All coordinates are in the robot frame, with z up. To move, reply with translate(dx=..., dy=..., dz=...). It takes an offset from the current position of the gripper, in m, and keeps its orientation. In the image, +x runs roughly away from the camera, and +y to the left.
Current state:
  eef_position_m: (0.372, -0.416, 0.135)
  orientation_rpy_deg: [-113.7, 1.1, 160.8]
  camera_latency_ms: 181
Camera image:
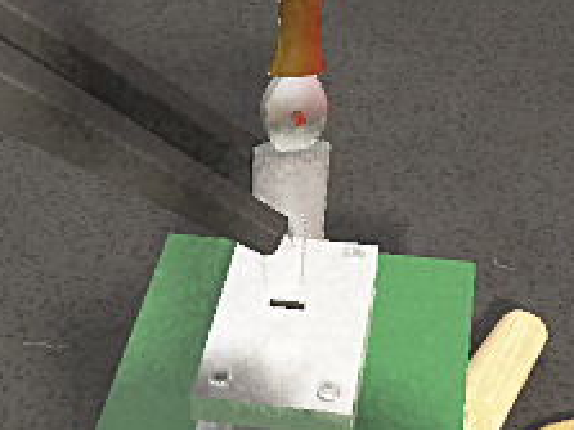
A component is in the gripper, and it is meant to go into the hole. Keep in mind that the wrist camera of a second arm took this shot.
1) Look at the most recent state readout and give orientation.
[-113.7, 1.1, 160.8]
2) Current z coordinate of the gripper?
0.135
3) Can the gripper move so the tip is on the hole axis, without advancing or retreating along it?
translate(dx=0.002, dy=-0.001, dz=0.000)
